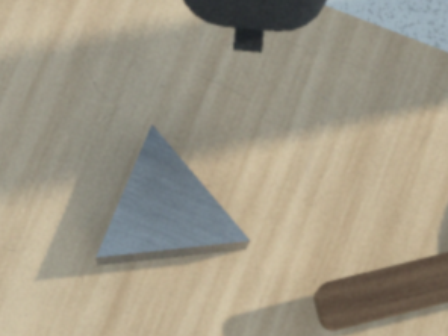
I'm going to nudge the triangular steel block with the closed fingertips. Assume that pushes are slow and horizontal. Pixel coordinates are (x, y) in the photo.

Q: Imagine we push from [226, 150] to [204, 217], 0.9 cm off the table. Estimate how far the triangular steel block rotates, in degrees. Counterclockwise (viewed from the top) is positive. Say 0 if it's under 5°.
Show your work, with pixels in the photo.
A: In the photo, it goes mostly down.
The center of mass is at [165, 211].
The push's line passes right of the center of mass.
Pushing down, right of the center of mass, turns it clockwise.
Answer: -40
